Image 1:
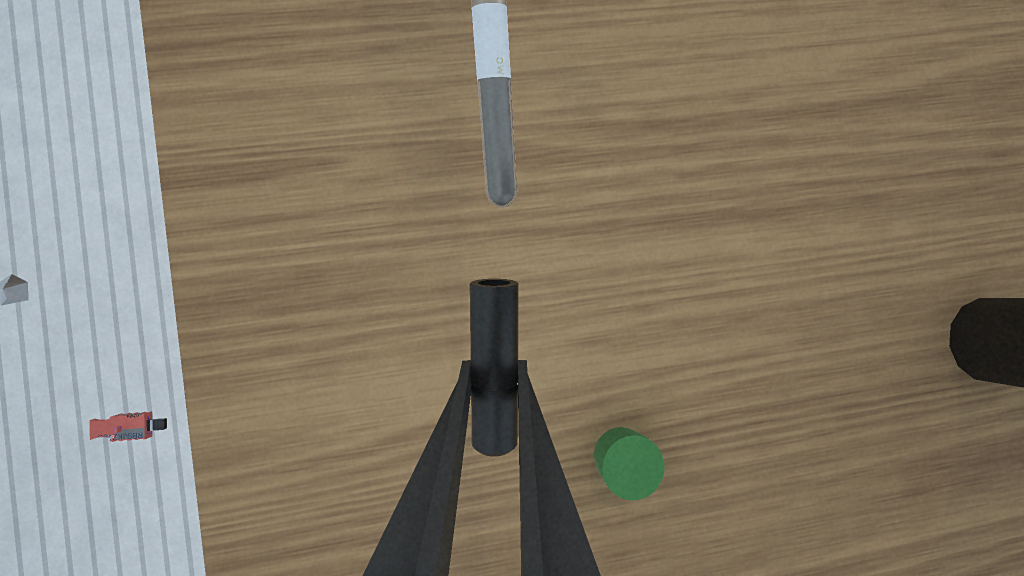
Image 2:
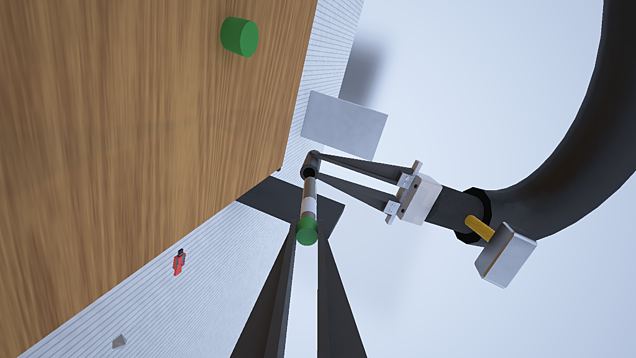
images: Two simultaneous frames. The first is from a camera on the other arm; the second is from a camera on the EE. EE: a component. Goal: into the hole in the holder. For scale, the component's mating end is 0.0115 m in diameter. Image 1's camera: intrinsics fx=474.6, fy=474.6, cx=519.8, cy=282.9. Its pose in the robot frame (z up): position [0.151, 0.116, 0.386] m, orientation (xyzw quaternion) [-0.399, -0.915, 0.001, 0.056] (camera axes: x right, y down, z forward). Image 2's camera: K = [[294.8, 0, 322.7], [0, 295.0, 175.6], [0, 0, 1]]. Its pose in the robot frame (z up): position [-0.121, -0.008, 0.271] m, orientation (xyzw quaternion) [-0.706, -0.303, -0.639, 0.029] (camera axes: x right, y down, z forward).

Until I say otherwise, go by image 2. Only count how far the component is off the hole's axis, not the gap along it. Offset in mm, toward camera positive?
3.1 mm
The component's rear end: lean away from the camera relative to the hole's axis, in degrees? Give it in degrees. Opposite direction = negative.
4
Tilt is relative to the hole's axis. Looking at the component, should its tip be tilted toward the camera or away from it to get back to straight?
away
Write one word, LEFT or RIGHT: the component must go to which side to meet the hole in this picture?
LEFT
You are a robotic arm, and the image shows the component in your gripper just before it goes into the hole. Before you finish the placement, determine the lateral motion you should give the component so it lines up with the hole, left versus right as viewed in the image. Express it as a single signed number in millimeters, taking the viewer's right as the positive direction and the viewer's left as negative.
-3.3 mm
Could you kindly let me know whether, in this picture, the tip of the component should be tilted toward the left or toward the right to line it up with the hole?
The tip should be tilted toward the right.
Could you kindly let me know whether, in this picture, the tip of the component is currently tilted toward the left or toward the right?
The tip is tilted toward the left.
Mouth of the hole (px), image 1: [494, 282]
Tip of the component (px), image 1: [502, 207]
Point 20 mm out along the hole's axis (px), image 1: [494, 230]
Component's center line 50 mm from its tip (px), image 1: [492, 58]
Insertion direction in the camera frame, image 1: [-0.01, 0.98, 0.19]
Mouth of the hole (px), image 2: [309, 173]
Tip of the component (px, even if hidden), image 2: [310, 180]
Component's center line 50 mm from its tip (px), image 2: [308, 207]
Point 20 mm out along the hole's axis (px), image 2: [307, 179]
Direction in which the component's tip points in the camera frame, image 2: [-0.01, -0.39, 0.92]
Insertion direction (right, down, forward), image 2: [0.05, -0.30, 0.95]
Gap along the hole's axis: 28.7 mm
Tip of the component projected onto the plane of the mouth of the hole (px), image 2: [313, 171]
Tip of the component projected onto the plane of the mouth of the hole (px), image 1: [502, 284]
